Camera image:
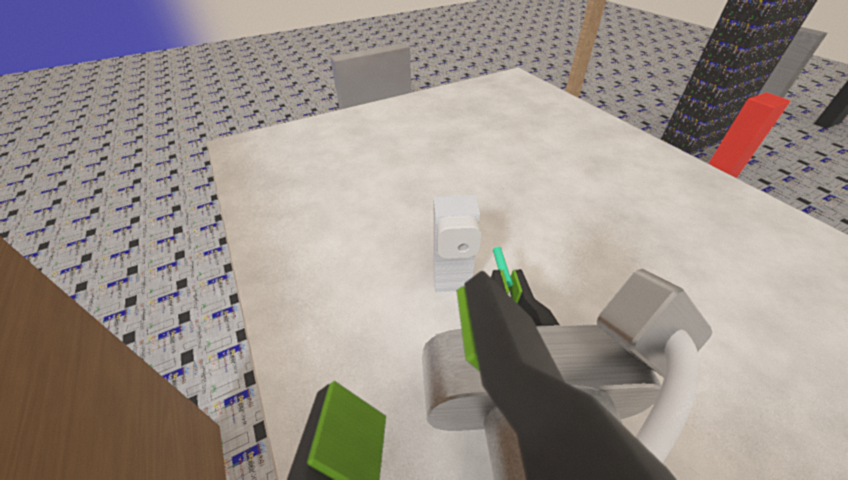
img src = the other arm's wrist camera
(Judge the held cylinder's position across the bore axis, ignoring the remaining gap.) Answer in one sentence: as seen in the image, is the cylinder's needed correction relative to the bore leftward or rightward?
Its needed correction is leftward.

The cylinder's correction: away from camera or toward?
Toward the camera.

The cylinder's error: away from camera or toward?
Away from the camera.

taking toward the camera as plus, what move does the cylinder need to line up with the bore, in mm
+9.3 mm
